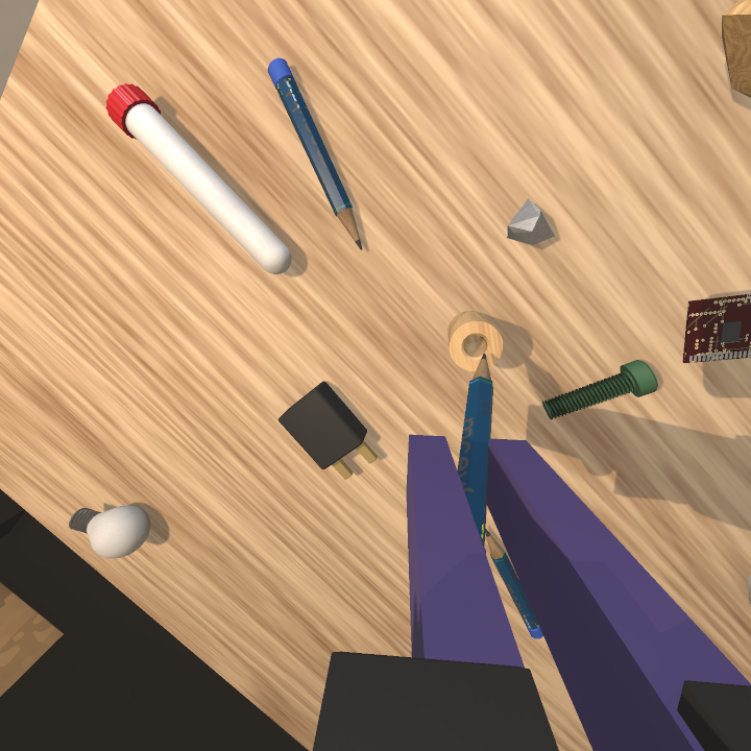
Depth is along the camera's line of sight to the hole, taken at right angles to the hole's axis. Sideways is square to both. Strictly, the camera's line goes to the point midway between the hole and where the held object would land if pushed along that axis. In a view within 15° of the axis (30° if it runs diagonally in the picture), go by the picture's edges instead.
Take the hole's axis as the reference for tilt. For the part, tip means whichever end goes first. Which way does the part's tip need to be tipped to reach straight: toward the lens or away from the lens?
Away from the lens, by 17°.
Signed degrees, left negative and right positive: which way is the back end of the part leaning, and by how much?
-17°
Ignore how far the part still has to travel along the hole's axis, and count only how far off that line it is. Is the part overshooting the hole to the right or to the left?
right
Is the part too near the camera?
No
